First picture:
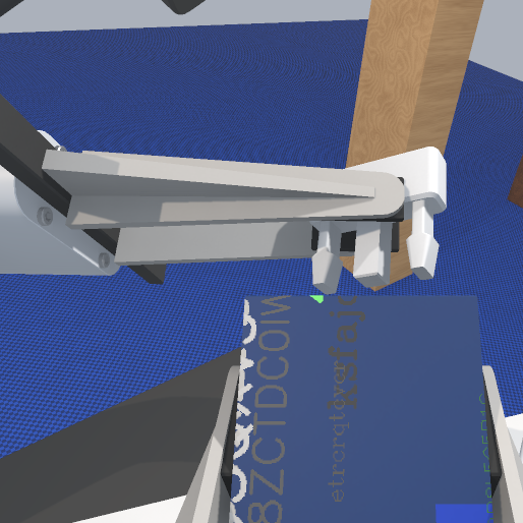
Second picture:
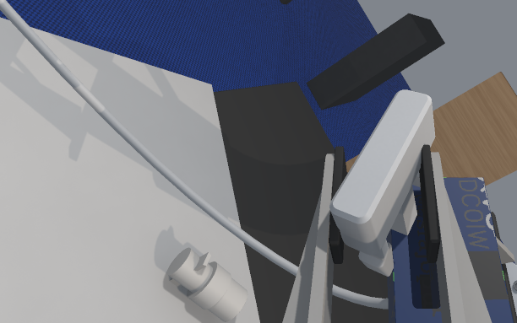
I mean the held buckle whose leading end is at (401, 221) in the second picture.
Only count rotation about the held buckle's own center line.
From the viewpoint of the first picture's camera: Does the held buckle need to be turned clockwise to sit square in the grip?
yes
